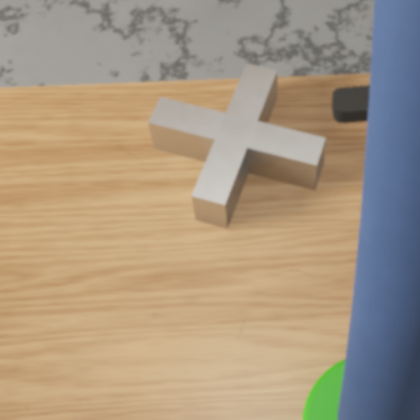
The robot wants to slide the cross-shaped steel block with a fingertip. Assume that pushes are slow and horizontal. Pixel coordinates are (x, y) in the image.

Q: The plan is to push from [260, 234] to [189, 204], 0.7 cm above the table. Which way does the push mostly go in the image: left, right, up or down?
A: left

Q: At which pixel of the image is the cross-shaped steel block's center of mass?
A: [237, 143]

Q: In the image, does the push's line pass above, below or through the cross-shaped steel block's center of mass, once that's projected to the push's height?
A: Below it

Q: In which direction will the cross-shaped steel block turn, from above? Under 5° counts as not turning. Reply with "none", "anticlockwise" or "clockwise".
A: clockwise
